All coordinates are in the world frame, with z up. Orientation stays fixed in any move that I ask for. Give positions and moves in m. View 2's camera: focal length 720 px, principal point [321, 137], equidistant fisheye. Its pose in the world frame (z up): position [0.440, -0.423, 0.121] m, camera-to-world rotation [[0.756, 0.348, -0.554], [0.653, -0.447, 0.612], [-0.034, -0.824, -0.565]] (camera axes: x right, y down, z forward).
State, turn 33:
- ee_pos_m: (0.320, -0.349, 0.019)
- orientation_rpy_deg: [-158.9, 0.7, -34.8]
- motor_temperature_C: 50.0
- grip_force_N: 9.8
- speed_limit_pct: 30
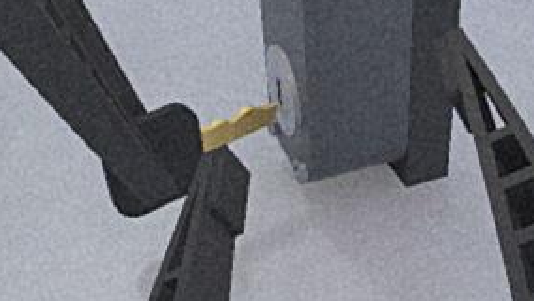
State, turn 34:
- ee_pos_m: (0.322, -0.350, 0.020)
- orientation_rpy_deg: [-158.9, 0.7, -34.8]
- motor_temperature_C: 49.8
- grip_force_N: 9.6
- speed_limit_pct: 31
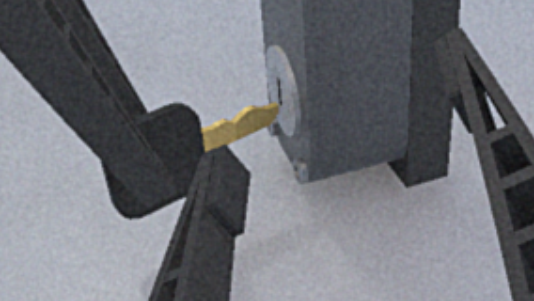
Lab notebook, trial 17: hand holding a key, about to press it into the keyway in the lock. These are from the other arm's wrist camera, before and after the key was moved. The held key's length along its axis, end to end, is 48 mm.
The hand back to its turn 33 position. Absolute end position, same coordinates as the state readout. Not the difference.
(0.320, -0.349, 0.019)
